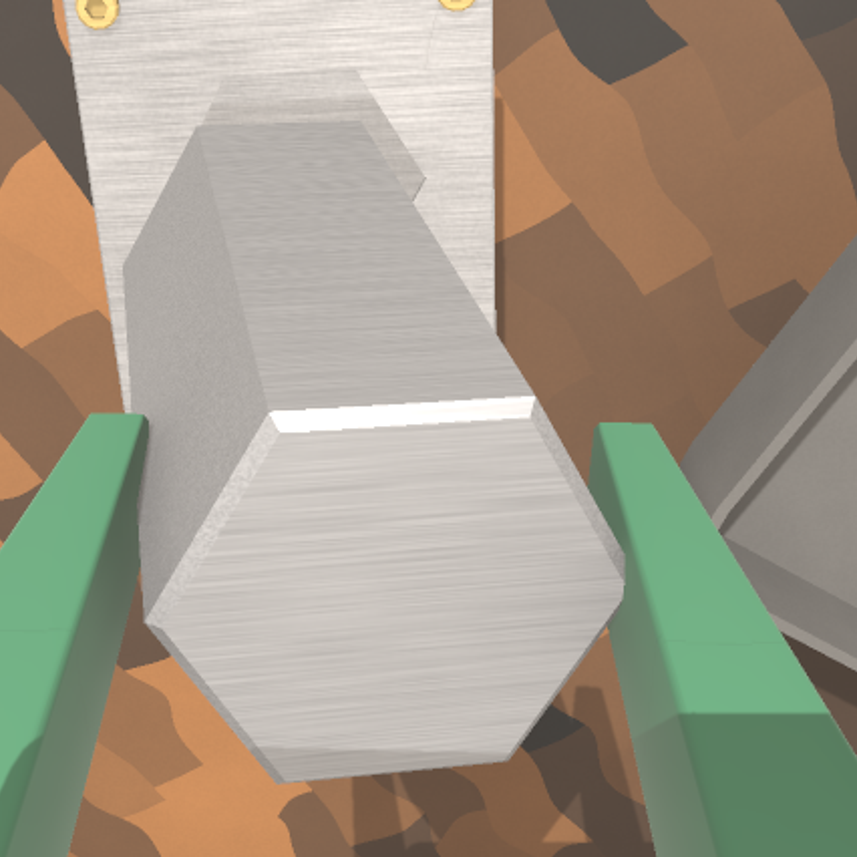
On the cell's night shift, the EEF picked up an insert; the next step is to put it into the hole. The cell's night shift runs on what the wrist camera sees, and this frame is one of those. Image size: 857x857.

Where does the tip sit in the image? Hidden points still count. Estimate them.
(280, 255)
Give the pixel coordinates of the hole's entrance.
(298, 184)
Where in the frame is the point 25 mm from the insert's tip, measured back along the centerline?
(304, 327)
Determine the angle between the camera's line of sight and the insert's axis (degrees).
21°
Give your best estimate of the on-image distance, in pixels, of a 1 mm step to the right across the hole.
6.2
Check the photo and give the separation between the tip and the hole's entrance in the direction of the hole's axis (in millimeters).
48.3 mm
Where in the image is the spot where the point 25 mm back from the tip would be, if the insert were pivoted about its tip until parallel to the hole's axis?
(266, 332)
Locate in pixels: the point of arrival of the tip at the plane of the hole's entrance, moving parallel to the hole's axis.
(299, 147)
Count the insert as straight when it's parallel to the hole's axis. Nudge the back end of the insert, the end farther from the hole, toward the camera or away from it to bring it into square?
Away from it
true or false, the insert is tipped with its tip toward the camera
false
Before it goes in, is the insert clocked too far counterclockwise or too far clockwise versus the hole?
clockwise
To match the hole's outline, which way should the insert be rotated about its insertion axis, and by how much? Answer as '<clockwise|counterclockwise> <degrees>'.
counterclockwise 4
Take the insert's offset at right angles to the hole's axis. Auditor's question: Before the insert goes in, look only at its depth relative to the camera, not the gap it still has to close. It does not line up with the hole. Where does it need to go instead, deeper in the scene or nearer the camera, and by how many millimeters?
Deeper in the scene, 6.1 mm
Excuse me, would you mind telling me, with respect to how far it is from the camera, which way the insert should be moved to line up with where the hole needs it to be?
Farther from the camera
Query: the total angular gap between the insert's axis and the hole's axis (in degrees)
10°
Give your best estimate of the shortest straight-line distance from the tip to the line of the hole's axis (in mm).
6.1 mm
